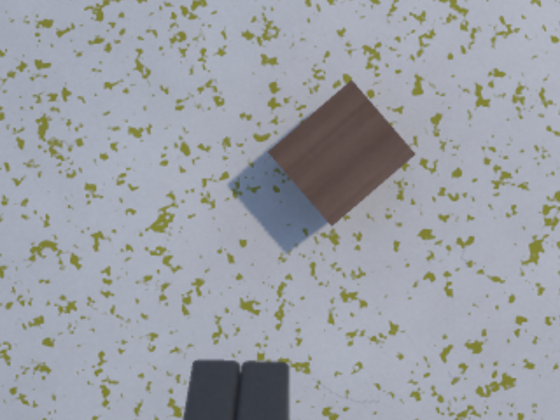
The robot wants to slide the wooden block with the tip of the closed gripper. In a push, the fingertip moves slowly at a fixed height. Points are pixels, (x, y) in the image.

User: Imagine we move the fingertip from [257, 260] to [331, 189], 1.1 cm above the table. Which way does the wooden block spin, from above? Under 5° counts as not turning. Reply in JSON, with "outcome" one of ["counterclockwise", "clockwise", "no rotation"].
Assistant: {"outcome": "counterclockwise"}
